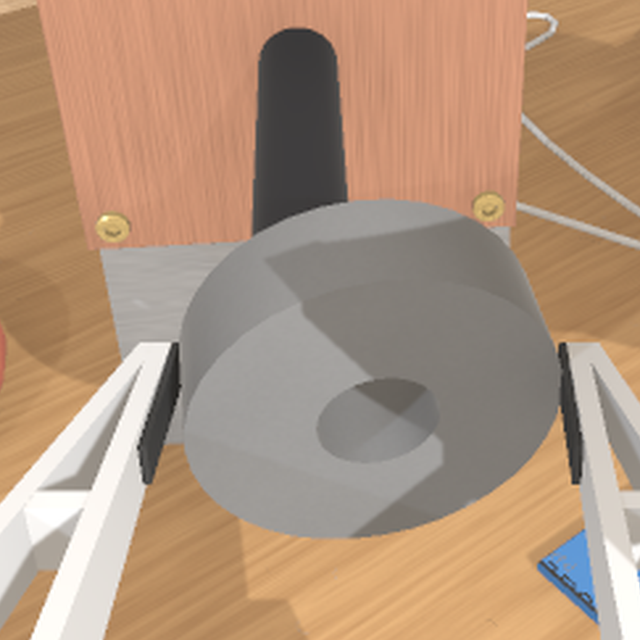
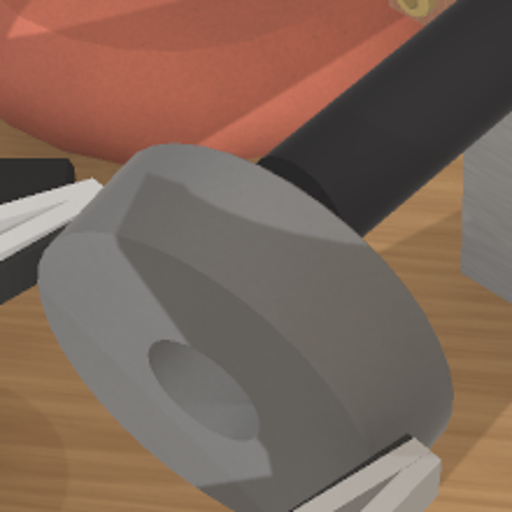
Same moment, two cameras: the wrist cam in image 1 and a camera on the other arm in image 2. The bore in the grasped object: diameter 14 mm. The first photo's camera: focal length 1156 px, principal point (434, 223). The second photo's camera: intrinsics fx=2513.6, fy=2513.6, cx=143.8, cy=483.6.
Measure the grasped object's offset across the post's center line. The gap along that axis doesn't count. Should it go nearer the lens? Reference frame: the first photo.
Yes
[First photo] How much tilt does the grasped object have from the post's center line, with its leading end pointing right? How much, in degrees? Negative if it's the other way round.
-6
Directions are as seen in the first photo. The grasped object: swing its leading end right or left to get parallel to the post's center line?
Right
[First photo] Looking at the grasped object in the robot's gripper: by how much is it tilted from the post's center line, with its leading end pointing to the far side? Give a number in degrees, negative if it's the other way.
-5
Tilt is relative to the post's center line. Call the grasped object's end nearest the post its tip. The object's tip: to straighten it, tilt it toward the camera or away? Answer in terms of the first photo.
Away, by 5°.
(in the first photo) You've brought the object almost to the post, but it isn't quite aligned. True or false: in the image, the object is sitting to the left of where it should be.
False
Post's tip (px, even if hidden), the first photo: (302, 283)
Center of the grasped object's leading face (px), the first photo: (359, 337)
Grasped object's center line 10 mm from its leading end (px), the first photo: (373, 399)
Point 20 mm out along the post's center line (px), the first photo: (303, 391)
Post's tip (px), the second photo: (298, 209)
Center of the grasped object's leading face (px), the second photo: (281, 301)
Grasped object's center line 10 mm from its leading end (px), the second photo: (223, 367)
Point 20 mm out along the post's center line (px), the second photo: (166, 318)
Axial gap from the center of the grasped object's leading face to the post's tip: 10.1 mm
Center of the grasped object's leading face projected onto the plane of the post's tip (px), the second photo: (346, 245)
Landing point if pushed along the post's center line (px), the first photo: (355, 285)
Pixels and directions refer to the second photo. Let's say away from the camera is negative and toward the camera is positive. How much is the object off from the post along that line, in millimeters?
+2.9 mm
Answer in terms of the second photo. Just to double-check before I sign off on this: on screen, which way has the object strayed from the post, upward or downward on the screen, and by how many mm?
Downward, 6.2 mm
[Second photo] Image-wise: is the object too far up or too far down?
Too far down
